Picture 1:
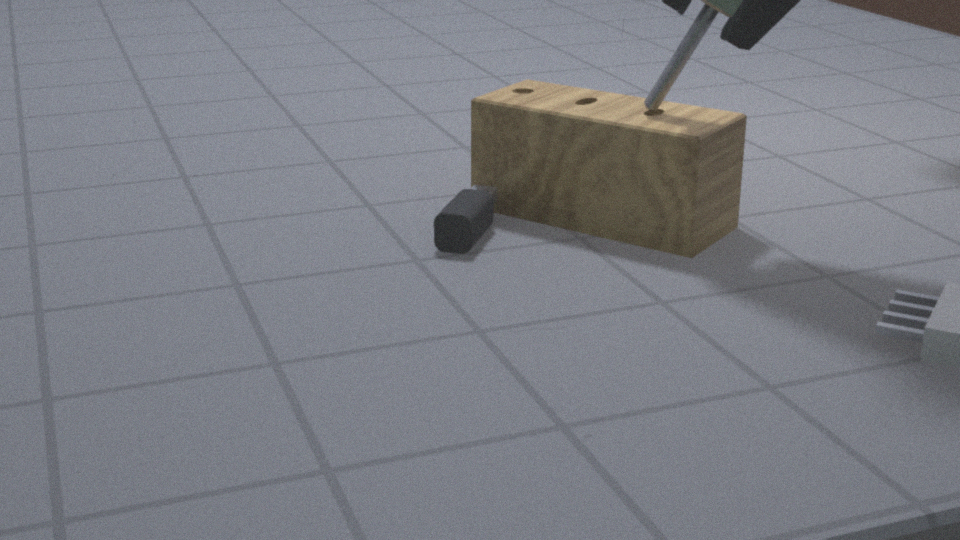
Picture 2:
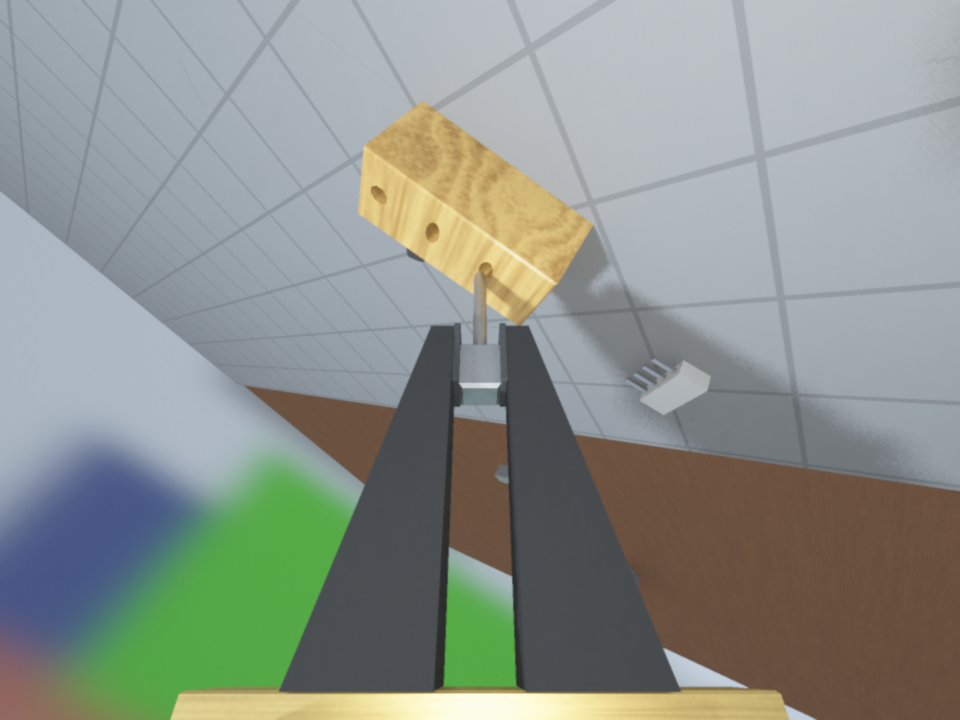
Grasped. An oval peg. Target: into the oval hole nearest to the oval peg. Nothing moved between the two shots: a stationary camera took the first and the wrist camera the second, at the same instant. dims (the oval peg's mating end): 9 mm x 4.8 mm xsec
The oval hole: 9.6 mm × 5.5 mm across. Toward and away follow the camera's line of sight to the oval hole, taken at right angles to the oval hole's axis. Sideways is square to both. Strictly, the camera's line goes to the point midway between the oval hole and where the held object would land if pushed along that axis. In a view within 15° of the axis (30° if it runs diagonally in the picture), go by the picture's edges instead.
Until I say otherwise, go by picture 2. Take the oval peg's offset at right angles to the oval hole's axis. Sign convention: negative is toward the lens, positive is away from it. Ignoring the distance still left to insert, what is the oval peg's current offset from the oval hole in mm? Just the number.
3.2
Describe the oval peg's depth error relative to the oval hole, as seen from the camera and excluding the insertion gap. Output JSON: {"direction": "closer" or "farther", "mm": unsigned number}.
{"direction": "farther", "mm": 3.2}
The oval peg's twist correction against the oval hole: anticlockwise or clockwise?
The twist correction is clockwise.
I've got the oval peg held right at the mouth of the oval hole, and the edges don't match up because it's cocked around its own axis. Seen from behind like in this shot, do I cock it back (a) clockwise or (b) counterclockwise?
a
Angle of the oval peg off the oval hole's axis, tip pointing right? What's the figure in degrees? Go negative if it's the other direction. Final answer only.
-25
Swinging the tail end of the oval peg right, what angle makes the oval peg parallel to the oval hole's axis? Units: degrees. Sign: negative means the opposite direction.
-25
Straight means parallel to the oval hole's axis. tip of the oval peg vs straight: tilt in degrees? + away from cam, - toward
+15°
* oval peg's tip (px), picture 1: (649, 107)
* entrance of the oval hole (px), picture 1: (654, 112)
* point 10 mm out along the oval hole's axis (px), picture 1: (655, 80)
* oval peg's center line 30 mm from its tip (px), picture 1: (702, 23)
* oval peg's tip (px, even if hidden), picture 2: (479, 279)
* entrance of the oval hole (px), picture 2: (485, 270)
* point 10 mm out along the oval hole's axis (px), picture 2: (472, 287)
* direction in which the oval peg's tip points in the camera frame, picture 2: [0.00, -0.81, 0.59]
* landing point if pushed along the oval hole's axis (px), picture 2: (482, 275)
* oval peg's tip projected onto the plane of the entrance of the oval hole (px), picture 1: (649, 114)
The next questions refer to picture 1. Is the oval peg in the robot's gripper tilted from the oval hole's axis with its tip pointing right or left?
left
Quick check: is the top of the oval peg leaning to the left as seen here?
No.
